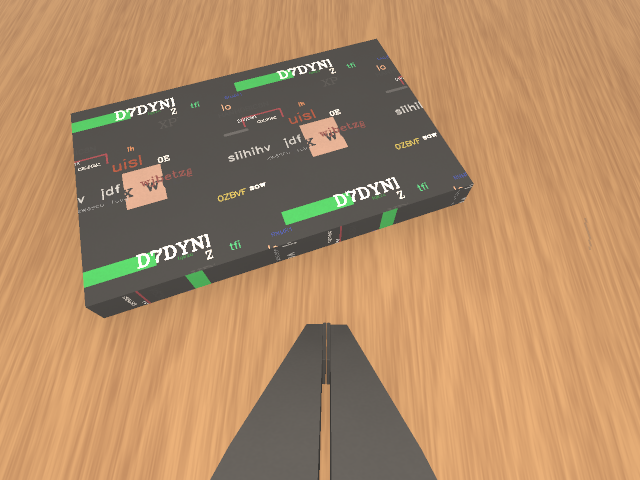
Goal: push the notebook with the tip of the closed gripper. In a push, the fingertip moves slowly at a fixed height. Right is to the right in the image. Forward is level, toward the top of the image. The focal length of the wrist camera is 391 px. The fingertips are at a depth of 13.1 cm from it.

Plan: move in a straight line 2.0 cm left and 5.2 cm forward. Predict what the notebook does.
It slides along with almost no turn.

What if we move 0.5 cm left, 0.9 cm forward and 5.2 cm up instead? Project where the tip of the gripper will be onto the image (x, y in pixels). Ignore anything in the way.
(307, 236)

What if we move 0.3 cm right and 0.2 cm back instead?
(334, 341)
